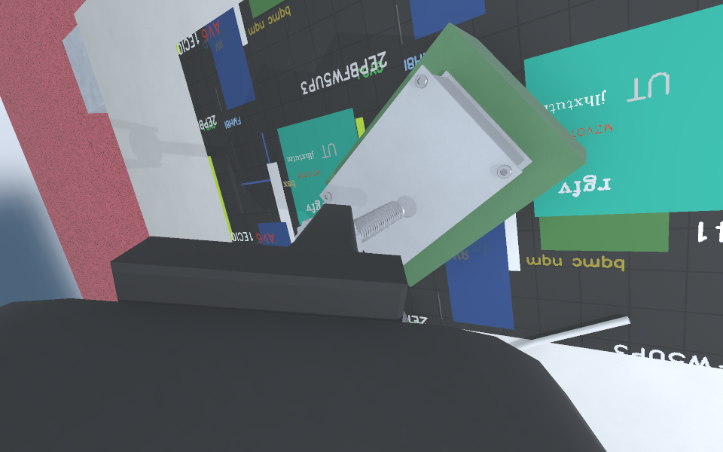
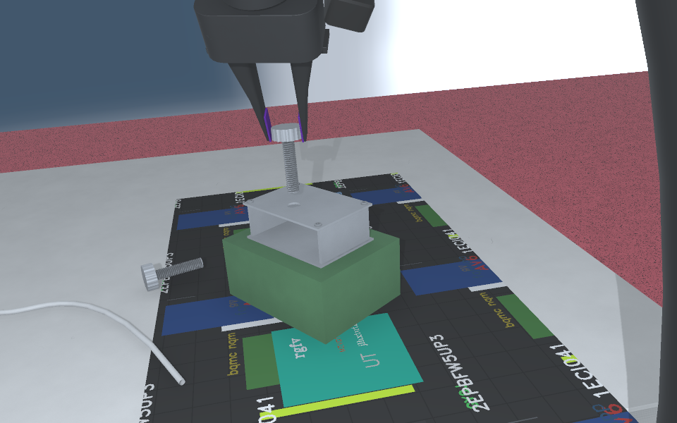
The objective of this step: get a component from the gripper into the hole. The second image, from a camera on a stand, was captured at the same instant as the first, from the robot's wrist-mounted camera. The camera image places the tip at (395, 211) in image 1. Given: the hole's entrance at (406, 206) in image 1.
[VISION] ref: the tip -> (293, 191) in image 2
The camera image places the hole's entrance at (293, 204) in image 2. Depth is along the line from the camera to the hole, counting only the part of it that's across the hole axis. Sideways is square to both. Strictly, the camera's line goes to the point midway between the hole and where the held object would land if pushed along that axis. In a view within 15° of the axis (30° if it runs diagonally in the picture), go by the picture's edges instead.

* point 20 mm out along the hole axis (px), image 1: (390, 215)
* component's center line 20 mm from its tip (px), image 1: (375, 221)
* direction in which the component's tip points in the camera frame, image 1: [0.57, -0.30, 0.76]
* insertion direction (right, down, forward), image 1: [0.54, -0.29, 0.79]
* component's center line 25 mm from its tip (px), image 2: (290, 166)
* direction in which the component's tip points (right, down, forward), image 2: [0.07, 0.93, 0.35]
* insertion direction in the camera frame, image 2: [0.05, 0.92, 0.38]
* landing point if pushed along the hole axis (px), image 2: (294, 204)
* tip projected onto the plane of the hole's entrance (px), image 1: (405, 205)

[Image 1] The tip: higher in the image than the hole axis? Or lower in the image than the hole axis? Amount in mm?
higher, 1 mm

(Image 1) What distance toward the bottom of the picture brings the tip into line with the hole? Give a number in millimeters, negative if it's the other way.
1
